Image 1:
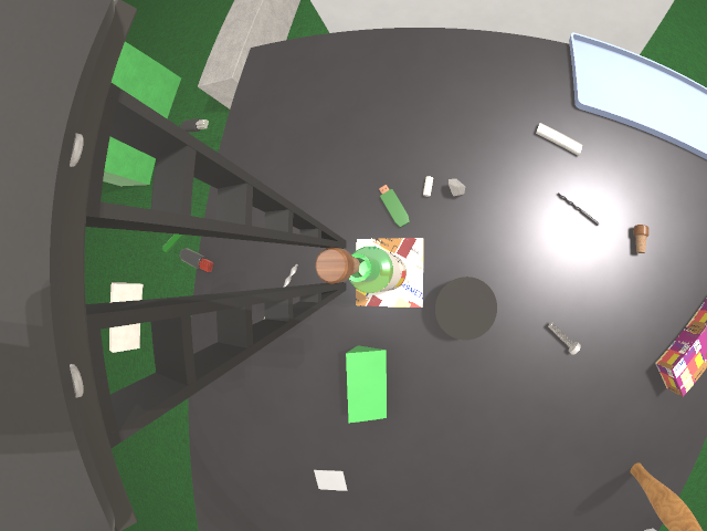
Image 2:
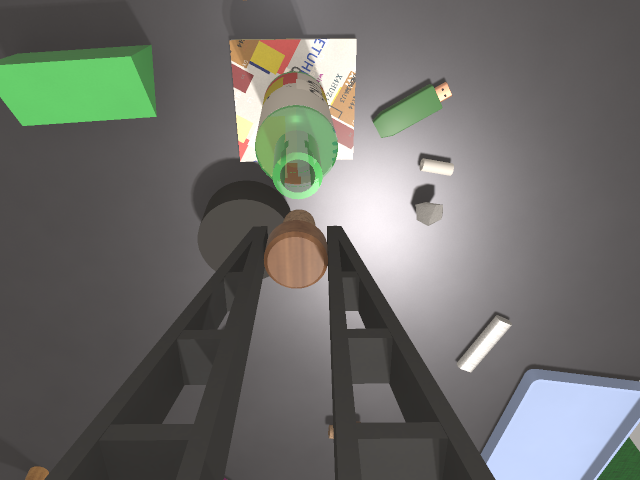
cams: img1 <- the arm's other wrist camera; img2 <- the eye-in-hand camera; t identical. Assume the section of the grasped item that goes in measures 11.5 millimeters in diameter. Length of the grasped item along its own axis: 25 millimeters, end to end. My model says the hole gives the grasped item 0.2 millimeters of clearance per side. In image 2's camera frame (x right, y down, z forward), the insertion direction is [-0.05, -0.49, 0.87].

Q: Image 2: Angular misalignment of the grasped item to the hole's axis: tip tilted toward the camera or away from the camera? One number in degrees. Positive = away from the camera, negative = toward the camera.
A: 4.5
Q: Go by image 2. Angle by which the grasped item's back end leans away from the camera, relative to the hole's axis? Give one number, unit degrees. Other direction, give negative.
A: -4.5
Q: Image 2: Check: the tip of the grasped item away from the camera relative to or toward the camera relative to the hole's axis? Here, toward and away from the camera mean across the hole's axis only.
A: Away
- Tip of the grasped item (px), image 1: [351, 265]
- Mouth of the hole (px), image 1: [357, 267]
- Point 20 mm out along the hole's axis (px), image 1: [346, 266]
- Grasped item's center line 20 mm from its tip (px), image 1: [334, 265]
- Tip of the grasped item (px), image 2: [299, 223]
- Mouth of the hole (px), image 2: [297, 176]
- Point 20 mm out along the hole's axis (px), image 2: [298, 201]
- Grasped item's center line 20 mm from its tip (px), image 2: [296, 254]
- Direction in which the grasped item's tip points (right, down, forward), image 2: [0.00, -0.42, 0.91]
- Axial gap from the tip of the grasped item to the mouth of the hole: 26 mm
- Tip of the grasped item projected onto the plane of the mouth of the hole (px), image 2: [298, 188]
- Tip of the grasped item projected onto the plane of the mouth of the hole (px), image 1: [364, 267]
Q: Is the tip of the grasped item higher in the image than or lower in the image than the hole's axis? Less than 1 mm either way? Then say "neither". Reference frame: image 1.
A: neither
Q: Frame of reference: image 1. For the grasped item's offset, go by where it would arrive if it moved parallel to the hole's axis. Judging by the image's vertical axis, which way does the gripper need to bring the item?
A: Down
